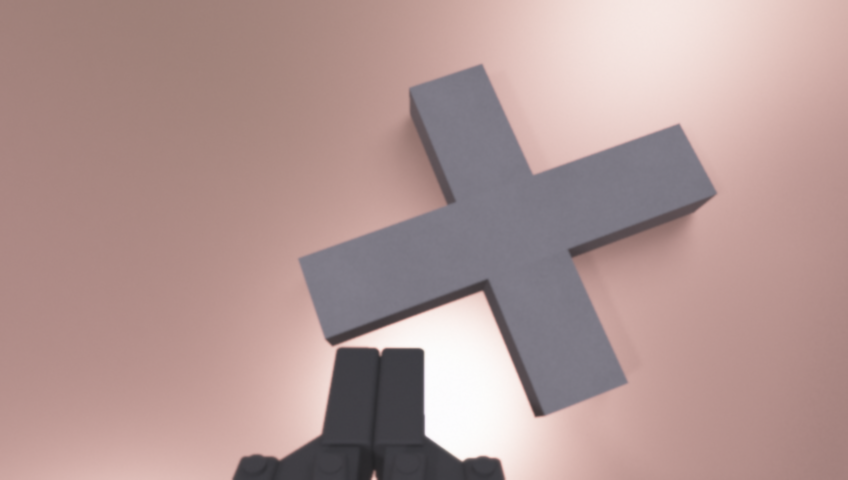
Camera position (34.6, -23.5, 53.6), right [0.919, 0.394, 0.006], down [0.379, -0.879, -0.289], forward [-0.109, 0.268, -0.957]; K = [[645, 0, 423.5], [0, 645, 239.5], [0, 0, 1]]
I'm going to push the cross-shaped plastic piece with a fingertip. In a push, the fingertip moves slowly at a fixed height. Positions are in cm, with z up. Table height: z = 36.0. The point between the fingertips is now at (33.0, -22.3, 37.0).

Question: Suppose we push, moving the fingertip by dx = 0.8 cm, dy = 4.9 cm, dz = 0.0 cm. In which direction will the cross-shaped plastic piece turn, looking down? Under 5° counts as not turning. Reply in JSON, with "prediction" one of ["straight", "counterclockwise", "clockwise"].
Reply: {"prediction": "clockwise"}
